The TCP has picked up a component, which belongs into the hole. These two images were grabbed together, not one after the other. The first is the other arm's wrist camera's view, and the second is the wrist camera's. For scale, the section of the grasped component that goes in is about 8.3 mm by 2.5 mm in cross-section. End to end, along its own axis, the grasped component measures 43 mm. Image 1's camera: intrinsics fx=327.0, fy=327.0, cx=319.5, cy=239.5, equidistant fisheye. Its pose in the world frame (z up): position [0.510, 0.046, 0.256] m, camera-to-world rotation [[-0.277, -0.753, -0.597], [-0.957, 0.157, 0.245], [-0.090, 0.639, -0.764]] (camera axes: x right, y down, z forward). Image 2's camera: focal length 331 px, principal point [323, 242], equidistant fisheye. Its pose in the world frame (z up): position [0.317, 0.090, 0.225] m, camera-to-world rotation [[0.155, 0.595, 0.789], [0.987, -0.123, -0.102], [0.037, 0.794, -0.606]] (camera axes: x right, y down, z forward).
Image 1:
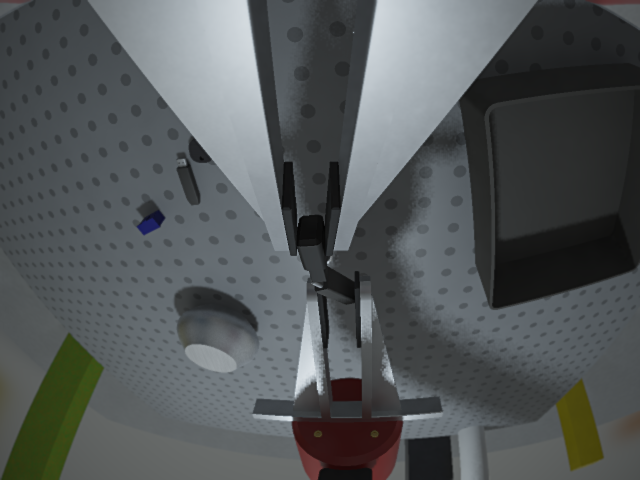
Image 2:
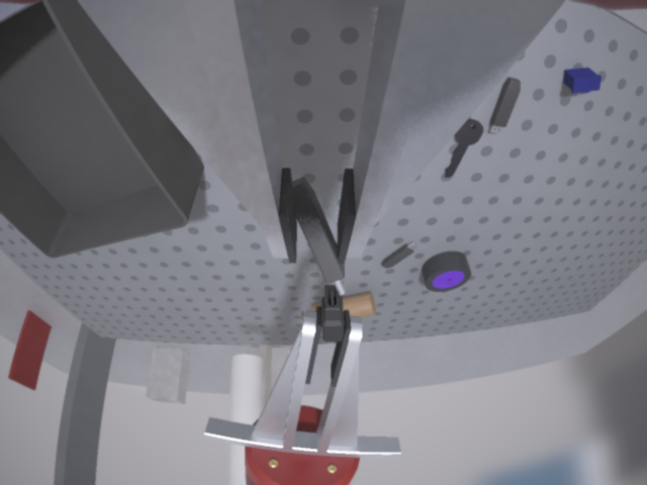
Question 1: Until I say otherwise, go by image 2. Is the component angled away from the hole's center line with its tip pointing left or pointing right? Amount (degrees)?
Right, 20°
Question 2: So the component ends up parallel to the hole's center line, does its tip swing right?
No
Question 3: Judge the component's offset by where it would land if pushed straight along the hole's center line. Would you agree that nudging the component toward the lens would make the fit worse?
No
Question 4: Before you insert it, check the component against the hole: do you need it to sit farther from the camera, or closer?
Closer
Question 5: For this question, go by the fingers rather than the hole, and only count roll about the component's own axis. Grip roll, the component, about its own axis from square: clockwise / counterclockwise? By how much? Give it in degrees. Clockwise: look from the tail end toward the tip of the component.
Clockwise, 4°
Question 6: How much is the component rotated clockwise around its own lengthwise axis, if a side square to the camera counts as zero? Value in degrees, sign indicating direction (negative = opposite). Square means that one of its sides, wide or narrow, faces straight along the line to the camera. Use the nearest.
+13
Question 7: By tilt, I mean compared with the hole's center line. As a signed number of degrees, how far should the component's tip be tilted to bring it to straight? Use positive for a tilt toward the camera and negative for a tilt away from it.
-18°
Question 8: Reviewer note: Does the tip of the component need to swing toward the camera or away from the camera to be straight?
The tip needs to swing 18° away from the camera.
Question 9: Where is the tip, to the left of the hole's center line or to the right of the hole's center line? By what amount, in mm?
Right, 3.8 mm
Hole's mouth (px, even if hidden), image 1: [320, 270]
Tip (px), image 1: [312, 274]
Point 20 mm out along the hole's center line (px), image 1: [327, 298]
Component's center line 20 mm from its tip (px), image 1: [334, 285]
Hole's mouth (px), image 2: [332, 296]
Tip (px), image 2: [342, 288]
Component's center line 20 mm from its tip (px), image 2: [322, 242]
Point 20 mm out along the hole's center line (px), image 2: [331, 260]
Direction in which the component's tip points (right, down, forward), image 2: [0.37, 0.84, 0.40]
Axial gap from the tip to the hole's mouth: 3.4 mm
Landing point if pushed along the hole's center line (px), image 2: [342, 294]
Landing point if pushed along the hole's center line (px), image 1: [310, 269]
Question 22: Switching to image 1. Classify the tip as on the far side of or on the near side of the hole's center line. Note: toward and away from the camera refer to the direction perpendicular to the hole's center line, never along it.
Far side
